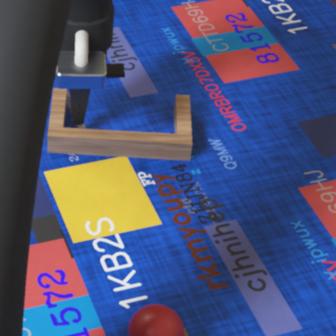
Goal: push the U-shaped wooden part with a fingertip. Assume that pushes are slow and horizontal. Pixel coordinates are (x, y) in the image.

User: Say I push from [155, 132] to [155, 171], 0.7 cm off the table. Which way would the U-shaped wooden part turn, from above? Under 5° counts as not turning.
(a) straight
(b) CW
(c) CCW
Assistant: b
